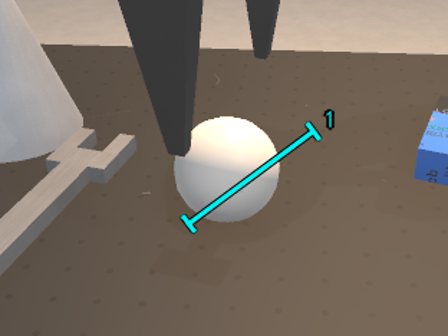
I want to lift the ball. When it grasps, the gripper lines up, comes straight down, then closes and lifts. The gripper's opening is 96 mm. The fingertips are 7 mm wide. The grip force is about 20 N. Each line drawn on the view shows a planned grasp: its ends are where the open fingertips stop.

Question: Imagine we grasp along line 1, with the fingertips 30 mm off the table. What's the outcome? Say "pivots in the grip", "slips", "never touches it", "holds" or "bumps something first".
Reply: slips
